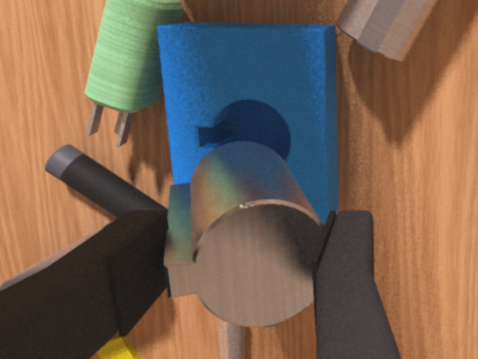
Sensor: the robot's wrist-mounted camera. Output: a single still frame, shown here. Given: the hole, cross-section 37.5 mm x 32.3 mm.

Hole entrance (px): [250, 139]
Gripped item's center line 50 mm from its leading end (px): [260, 249]
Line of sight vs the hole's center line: 22°
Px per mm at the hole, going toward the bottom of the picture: 2.4
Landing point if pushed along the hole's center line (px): [276, 149]
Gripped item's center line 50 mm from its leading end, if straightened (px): [179, 259]
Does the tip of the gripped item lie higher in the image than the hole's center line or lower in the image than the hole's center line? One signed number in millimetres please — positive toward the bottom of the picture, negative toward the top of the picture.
4.3
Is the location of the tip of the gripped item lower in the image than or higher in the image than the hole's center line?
Lower
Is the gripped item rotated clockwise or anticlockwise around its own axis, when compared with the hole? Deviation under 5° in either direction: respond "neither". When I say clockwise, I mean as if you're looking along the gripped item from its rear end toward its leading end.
neither
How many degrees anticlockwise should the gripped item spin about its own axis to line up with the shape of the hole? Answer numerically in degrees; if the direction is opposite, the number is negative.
-1
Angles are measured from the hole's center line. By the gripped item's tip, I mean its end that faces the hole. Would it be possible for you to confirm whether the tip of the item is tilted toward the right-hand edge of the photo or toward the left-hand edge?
It is tilted toward the left-hand edge.
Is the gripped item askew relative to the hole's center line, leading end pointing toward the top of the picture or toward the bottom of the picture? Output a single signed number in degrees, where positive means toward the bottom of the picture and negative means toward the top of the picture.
1
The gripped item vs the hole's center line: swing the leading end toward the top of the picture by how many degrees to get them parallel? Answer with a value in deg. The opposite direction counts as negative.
1
